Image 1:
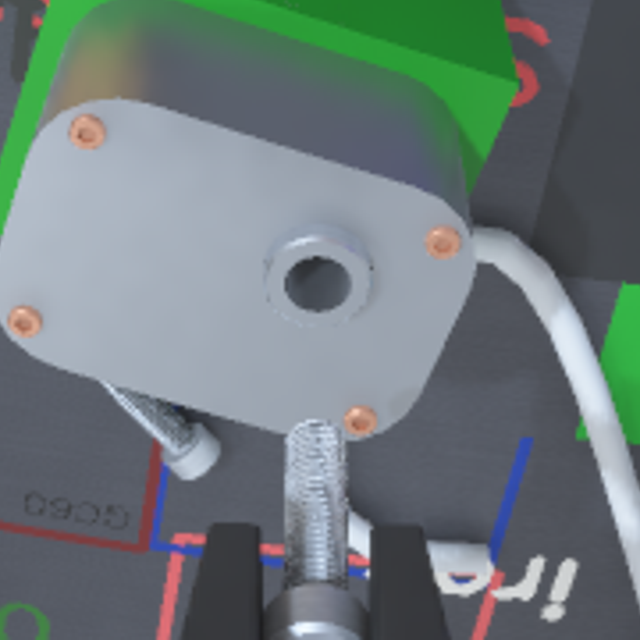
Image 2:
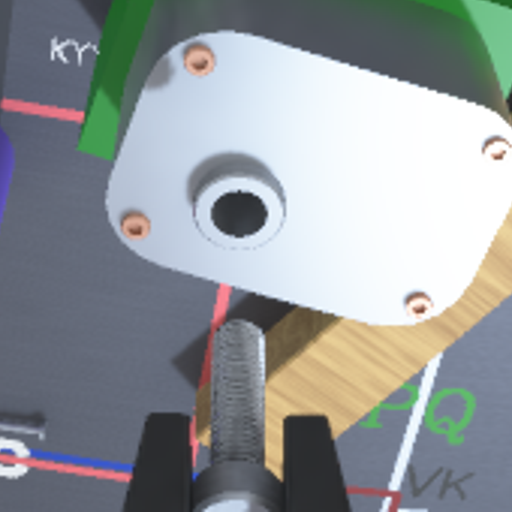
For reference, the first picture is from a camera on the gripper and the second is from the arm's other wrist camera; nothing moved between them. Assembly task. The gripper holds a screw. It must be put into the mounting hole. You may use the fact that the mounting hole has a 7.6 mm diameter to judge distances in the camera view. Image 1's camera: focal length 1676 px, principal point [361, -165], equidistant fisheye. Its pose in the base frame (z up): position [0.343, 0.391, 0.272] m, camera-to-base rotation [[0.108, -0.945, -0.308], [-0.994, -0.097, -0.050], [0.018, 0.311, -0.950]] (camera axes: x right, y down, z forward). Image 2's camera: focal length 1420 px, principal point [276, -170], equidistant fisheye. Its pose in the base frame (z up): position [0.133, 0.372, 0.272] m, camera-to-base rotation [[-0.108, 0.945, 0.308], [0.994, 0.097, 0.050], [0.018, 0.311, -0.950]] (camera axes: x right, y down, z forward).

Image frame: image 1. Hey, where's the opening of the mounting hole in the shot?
[317, 284]

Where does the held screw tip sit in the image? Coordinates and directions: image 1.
[316, 440]

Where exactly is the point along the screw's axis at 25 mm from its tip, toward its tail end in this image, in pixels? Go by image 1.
[315, 617]

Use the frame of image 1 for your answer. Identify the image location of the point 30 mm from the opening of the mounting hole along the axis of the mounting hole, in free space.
[316, 452]

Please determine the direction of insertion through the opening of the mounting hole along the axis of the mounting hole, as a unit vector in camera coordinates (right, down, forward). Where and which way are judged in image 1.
[-0.02, -0.31, 0.95]

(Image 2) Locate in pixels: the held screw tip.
[238, 338]

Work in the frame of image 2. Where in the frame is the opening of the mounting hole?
[239, 214]

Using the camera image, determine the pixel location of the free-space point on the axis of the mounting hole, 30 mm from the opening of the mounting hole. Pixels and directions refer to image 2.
[238, 356]

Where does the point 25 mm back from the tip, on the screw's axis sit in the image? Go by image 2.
[237, 487]

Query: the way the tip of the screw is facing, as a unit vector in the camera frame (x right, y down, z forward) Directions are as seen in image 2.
[-0.02, -0.31, 0.95]

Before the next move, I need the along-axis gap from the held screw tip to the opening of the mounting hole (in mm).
27 mm

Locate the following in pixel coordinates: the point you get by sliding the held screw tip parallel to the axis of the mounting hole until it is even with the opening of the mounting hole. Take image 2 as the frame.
[239, 210]

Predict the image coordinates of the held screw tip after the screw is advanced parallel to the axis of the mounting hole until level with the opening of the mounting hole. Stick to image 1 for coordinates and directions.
[317, 289]

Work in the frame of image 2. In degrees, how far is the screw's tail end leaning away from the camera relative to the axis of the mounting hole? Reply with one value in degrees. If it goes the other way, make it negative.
-0.1

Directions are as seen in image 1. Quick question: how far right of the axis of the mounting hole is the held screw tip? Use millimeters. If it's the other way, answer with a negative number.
0
